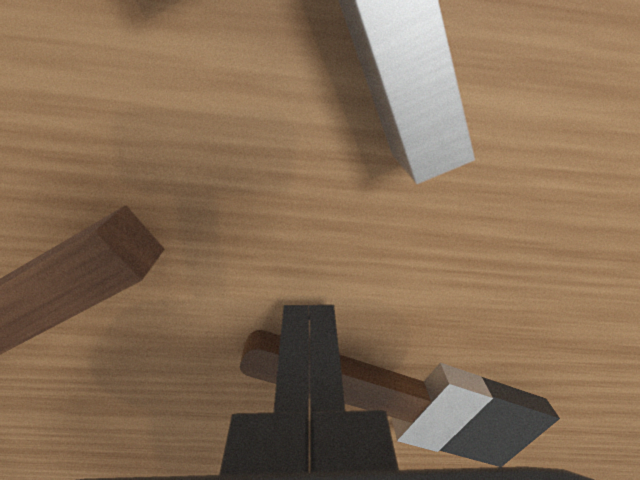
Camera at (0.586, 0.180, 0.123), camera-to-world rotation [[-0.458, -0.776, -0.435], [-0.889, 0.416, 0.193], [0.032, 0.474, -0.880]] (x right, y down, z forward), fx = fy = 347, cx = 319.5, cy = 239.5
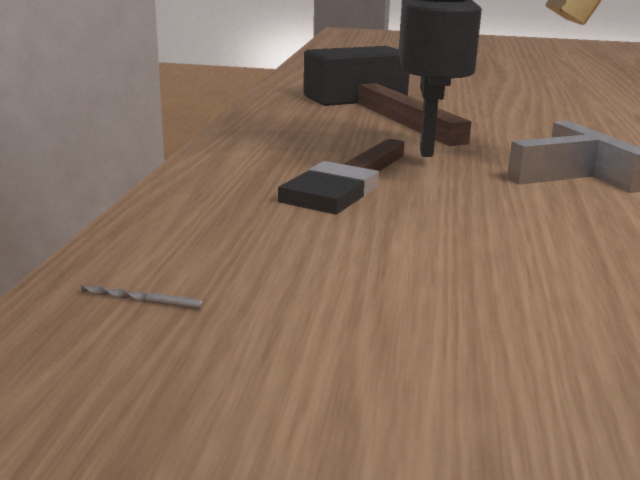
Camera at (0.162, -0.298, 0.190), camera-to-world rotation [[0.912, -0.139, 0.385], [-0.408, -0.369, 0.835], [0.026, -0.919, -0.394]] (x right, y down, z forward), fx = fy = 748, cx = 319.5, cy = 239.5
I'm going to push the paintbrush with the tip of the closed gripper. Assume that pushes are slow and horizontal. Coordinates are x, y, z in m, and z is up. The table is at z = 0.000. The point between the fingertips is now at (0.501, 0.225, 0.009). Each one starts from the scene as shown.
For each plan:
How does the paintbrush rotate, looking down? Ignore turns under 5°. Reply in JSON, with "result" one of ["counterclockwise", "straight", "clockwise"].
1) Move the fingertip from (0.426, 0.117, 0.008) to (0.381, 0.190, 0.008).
{"result": "clockwise"}
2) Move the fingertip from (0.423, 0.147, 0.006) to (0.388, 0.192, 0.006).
{"result": "clockwise"}
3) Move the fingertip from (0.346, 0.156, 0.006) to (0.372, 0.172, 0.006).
{"result": "straight"}
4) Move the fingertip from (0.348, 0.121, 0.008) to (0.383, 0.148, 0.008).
{"result": "straight"}
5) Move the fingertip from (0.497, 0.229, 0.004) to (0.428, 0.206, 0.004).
{"result": "counterclockwise"}
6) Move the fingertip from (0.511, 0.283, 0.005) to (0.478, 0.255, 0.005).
{"result": "straight"}
